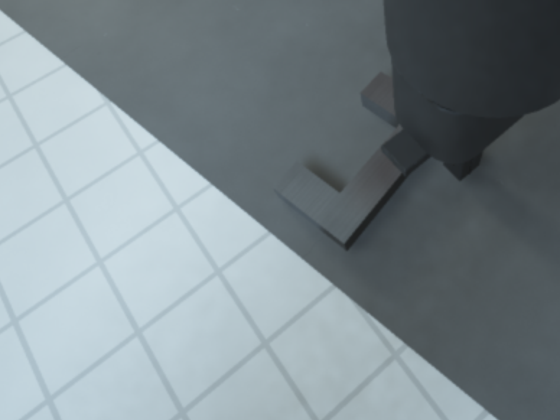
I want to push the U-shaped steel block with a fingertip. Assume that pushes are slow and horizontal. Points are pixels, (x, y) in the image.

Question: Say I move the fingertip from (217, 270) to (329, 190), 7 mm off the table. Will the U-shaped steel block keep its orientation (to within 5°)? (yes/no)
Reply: yes

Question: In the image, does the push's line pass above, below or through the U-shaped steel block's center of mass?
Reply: Through it

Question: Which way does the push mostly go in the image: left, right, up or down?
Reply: right
